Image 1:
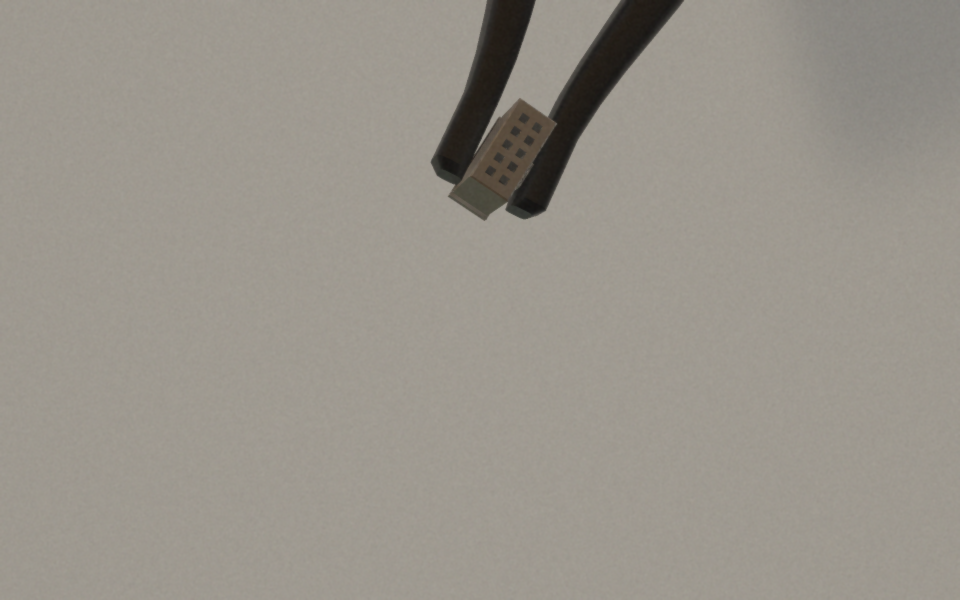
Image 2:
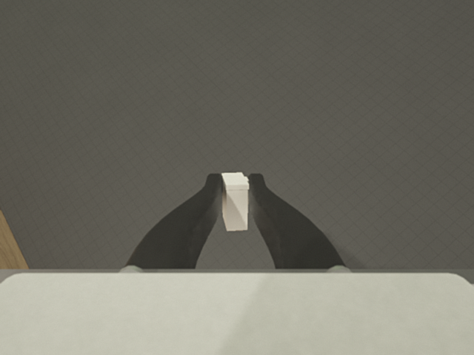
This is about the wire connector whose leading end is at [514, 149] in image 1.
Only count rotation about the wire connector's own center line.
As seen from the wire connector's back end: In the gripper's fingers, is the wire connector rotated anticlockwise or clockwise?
Anticlockwise
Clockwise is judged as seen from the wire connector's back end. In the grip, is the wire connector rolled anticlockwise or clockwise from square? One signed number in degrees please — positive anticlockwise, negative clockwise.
7
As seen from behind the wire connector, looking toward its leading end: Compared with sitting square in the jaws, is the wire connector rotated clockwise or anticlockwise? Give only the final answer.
Anticlockwise
